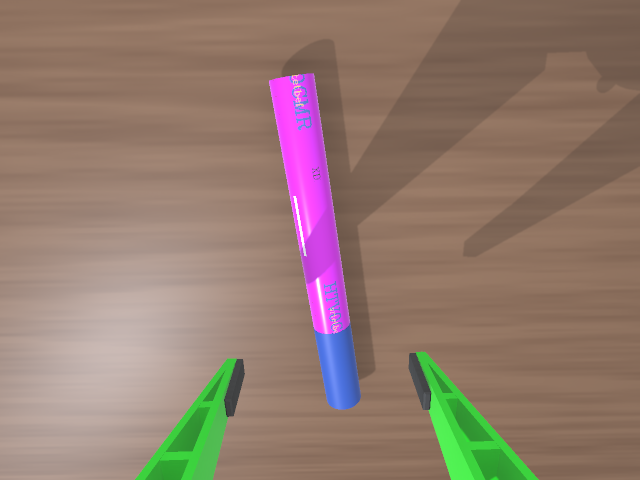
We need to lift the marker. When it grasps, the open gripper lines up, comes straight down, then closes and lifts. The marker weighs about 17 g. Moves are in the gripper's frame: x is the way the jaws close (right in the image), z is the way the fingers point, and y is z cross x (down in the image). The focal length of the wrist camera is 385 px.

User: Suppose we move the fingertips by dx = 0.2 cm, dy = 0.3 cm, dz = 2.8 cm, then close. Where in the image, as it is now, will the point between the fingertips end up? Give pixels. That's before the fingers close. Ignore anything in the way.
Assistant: (330, 326)

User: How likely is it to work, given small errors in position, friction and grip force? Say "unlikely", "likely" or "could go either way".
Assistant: could go either way

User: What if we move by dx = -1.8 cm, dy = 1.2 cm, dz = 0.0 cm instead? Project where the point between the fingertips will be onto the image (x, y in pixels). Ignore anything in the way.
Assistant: (279, 391)

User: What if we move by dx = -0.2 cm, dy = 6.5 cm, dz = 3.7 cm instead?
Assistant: (325, 424)

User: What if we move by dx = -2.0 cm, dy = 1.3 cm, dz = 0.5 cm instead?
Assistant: (274, 384)
